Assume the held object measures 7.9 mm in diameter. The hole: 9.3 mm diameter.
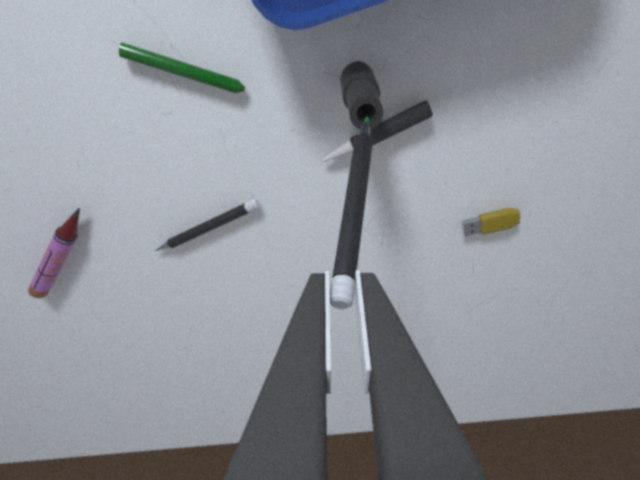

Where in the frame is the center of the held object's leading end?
(367, 117)
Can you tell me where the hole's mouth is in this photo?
(366, 113)
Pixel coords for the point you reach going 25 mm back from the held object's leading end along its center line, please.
(361, 156)
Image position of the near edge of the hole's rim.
(363, 104)
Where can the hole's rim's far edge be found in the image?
(368, 123)
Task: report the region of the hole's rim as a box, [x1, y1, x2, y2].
[356, 103, 376, 123]
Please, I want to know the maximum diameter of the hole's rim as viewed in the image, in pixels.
21
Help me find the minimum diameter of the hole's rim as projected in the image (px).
19
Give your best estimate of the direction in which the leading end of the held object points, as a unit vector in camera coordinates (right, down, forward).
[0.16, -0.82, 0.55]
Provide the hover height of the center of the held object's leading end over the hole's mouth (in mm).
6
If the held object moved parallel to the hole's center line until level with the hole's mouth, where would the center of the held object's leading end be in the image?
(366, 113)
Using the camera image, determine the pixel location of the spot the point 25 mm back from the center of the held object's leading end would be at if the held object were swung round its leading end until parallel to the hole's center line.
(372, 139)
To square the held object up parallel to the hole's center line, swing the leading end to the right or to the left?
left
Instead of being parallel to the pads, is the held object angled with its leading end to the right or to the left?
right
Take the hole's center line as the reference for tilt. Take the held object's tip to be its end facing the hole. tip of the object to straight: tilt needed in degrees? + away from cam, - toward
+15°
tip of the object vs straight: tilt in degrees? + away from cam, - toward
-15°
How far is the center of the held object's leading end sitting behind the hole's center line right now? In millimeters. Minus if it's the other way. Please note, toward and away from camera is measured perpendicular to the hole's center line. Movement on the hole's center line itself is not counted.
0
